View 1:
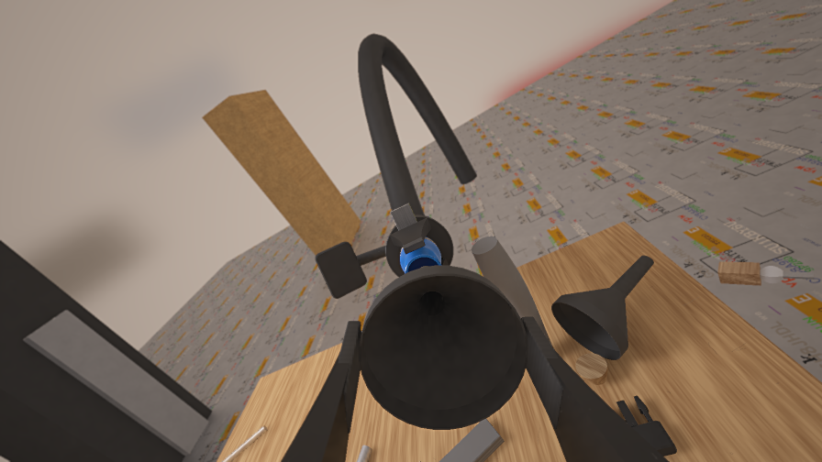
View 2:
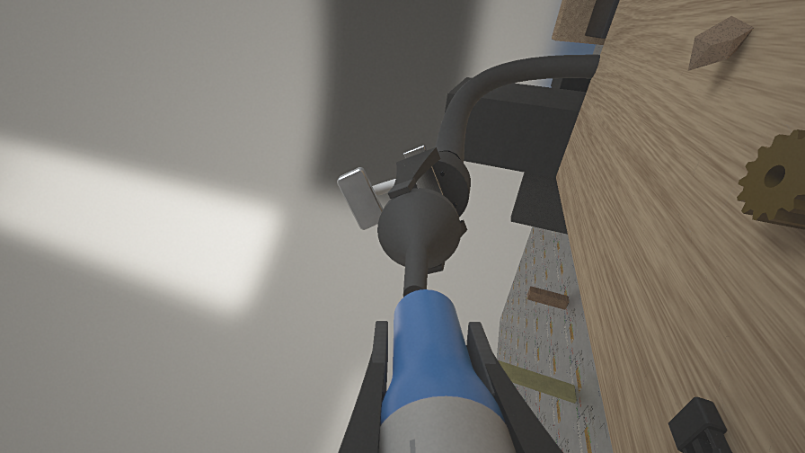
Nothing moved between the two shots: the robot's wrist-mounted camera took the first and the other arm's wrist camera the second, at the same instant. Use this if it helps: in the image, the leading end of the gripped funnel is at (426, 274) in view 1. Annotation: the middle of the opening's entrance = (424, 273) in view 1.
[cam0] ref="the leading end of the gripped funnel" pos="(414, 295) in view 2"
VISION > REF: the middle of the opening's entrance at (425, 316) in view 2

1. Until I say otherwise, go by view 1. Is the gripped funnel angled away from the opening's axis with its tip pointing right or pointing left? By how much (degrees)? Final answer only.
0°

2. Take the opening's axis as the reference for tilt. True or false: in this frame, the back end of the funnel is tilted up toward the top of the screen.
False

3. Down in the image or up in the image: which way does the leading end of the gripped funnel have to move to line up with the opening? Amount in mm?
4.0 mm down

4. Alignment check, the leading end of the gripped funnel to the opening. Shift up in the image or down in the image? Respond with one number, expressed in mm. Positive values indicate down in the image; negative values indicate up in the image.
+4.0
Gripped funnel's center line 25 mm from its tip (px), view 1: (428, 287)
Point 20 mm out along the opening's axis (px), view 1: (425, 280)
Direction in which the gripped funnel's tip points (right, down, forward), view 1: [-0.01, -0.16, 0.99]
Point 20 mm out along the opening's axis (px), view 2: (422, 292)
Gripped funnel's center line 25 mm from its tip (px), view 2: (416, 271)
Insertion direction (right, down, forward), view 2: [-0.01, 0.31, -0.95]
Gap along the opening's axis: 20.2 mm
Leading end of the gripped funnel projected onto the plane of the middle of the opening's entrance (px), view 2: (416, 319)
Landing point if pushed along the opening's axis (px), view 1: (424, 268)

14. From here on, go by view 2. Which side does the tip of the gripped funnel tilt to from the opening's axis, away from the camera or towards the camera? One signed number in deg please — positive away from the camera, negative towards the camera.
+1
